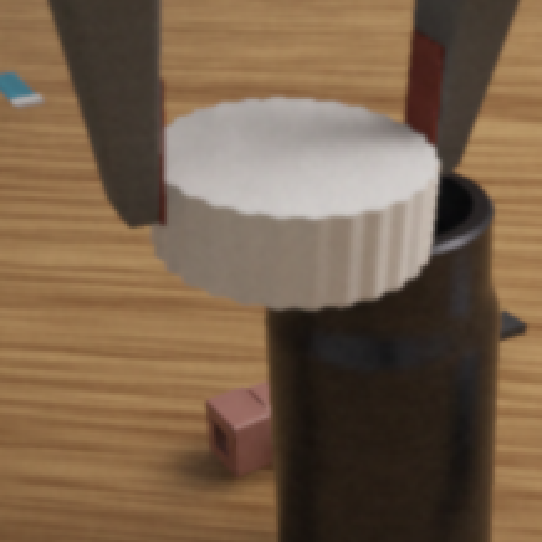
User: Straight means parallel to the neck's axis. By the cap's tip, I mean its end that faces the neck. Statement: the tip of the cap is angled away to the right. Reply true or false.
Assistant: false
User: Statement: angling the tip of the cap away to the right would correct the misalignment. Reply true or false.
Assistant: true
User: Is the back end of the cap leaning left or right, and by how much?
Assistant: Right, 5°
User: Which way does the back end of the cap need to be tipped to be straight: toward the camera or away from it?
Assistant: The back end needs to be tipped away from the camera.
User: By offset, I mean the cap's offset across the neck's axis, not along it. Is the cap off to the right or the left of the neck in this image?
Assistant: The left
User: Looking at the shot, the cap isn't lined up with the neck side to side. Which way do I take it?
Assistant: Right
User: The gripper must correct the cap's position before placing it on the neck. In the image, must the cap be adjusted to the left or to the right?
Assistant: To the right
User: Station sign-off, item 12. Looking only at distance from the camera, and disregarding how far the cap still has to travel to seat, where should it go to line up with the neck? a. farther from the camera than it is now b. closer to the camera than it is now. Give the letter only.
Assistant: a
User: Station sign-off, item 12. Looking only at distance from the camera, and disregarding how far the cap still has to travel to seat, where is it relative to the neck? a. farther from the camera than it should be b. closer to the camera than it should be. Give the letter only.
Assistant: b
